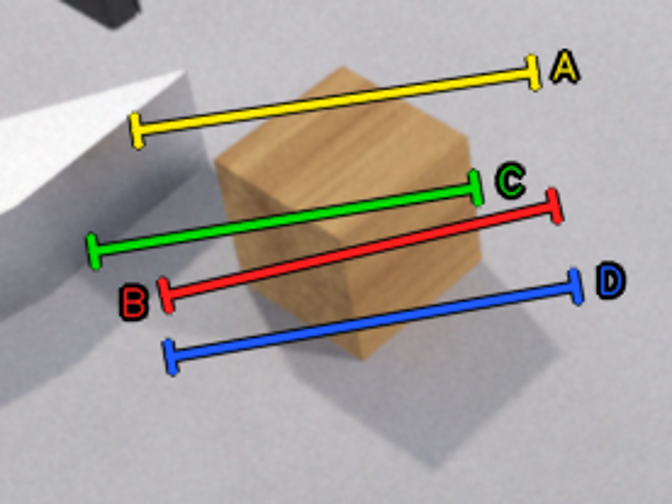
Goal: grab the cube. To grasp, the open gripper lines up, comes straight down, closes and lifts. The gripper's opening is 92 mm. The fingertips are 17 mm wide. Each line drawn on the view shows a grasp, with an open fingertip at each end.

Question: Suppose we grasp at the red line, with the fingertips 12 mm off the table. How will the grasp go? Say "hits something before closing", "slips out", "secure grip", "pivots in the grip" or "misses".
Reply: secure grip
